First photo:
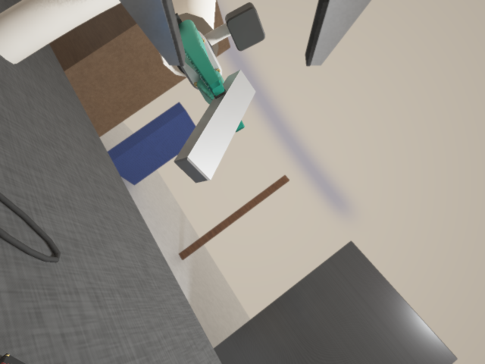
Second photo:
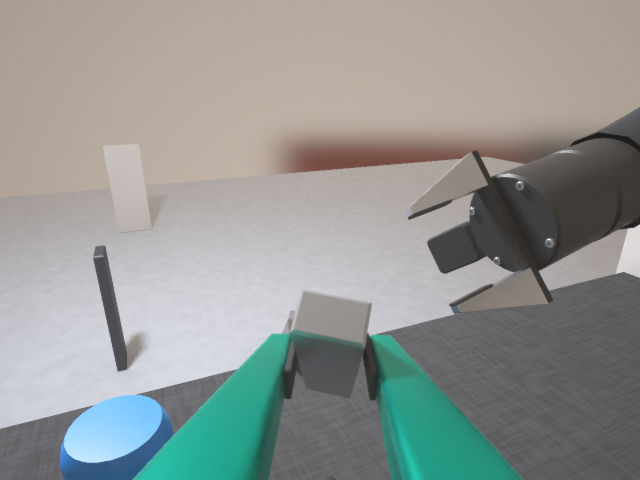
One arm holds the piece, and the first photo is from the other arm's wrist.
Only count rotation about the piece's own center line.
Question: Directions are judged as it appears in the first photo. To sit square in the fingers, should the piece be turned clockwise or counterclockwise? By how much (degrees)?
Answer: 11° clockwise

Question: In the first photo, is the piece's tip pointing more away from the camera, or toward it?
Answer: toward

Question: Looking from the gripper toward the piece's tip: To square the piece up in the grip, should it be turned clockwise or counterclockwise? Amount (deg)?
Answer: 11° counterclockwise

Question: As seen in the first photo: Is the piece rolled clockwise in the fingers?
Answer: no
